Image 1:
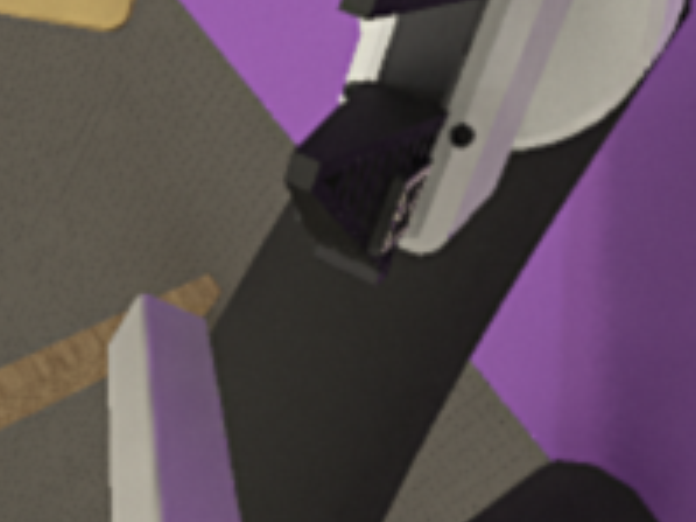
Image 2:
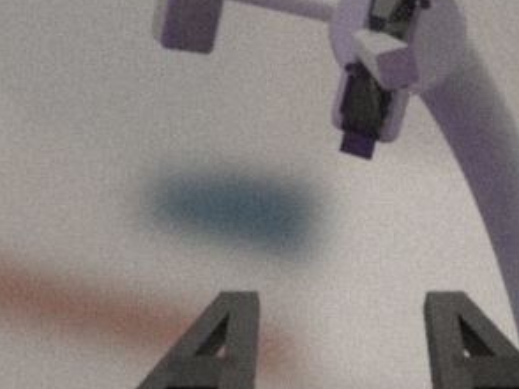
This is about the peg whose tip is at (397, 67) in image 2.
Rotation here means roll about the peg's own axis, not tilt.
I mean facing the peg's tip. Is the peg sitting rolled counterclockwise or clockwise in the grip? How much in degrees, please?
Counterclockwise, 28°
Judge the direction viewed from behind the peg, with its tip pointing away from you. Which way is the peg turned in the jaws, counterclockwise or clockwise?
Clockwise
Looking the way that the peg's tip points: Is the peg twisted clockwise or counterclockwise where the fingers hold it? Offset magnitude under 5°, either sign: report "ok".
Clockwise
